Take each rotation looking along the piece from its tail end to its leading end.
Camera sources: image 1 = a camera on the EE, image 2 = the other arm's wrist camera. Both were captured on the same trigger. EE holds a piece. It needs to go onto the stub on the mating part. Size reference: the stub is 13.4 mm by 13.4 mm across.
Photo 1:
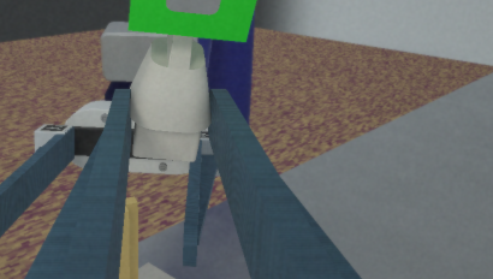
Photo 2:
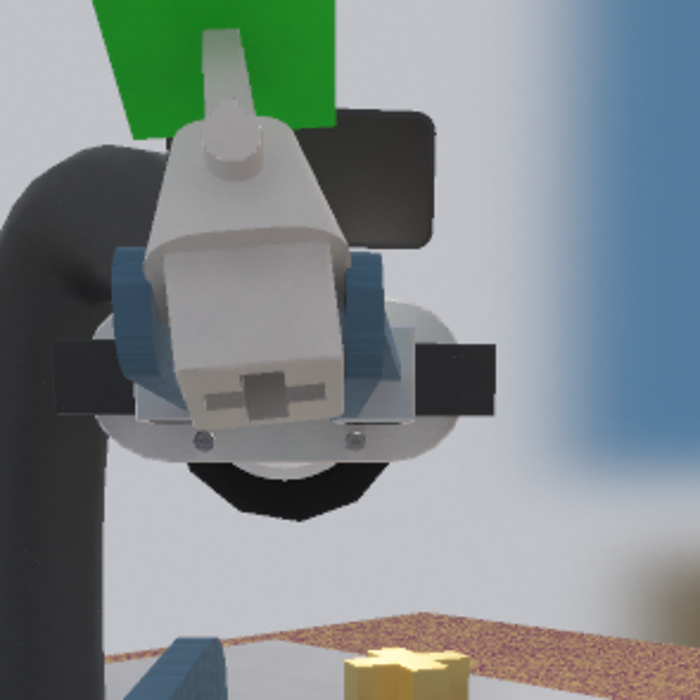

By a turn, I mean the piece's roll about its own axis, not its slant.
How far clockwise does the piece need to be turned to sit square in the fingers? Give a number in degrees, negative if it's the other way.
-1
